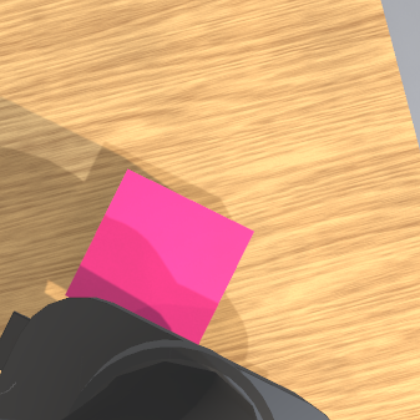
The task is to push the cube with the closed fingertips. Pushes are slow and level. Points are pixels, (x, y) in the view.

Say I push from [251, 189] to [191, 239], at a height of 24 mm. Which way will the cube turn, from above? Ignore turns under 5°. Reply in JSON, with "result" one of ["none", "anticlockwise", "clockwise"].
{"result": "none"}
